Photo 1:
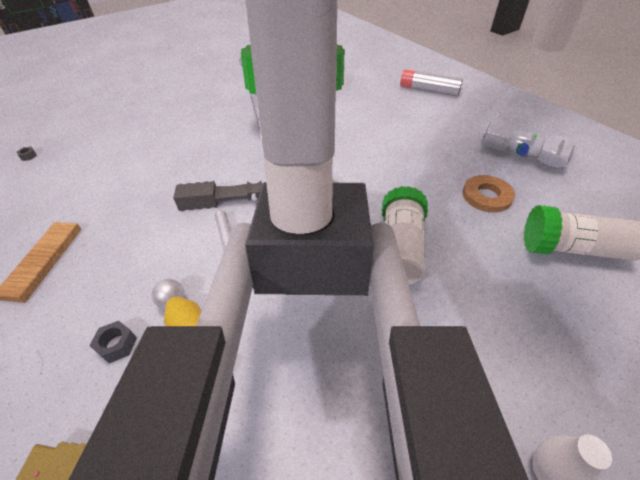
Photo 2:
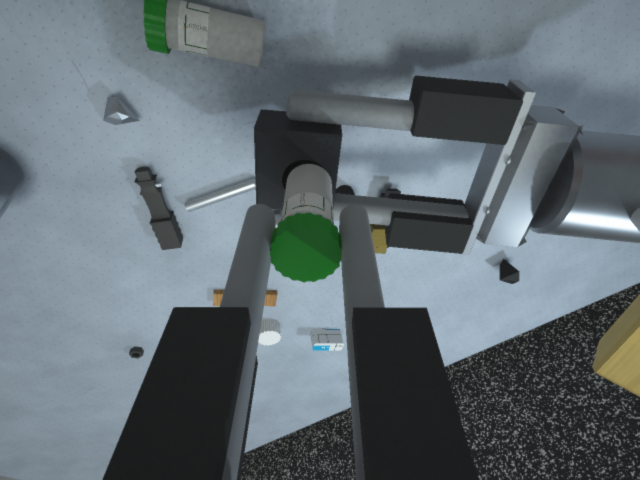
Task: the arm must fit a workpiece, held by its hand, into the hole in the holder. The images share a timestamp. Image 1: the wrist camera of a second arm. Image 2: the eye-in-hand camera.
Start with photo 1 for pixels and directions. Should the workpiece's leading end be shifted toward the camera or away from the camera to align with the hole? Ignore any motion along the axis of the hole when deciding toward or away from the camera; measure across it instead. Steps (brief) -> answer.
Photo 1: tip at [301, 216], hole at [303, 215]
Photo 2: tip at [309, 183], hole at [305, 181]
Let g be the gap along the axis, d the offset away from photo 1's camera, and s the offset to the right in photo 1
s ≈ -1.0 mm
In photo 1 it looks -0.4 mm out along the axis: 0.81 g + 0.58 d = -0.4
In photo 2 it looks 2.4 mm across the axis (right is positive): -1.0 d - 0.09 s = 2.4
Solving: g = 1.2 mm, d = -2.3 mm
So: Away
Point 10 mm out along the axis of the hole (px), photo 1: [302, 195]
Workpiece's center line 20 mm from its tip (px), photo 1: [299, 174]
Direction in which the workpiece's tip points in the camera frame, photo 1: [0.00, 0.77, 0.64]
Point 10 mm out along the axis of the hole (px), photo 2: [304, 189]
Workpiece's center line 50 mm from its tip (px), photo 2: [306, 236]
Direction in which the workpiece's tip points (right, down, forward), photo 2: [-0.01, -0.62, 0.78]
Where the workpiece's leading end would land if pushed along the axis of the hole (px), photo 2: [309, 182]
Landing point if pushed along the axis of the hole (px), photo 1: [301, 218]

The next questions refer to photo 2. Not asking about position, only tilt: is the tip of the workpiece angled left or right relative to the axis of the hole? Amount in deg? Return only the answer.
0 degrees
